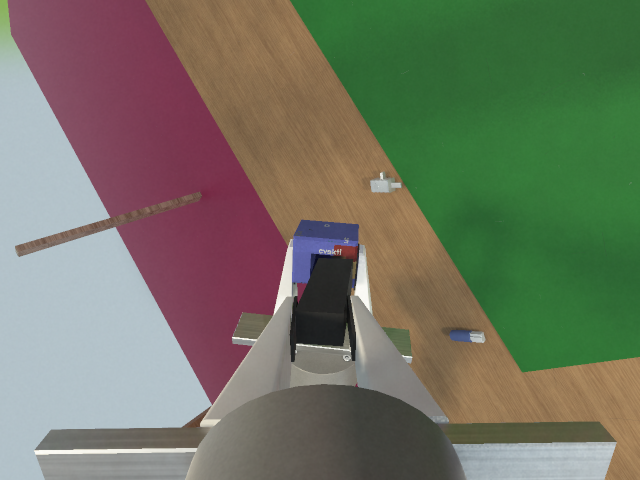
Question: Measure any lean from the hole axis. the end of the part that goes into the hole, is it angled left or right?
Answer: right

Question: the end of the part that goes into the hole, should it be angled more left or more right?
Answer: left

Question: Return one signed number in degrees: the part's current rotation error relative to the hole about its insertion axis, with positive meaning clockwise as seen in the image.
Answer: -4.0

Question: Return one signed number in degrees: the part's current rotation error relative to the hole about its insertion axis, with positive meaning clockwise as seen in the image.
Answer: -4.0

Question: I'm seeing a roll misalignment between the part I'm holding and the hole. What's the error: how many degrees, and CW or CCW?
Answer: 4.0° CCW

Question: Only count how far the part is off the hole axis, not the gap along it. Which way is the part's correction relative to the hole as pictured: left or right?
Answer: Left

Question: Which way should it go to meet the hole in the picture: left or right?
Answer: Left

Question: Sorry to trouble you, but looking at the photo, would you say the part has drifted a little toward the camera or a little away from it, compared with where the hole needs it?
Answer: toward

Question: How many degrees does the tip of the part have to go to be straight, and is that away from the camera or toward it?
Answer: 4.3°, toward the camera

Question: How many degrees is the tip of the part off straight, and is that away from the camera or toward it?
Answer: 4.3°, away from the camera
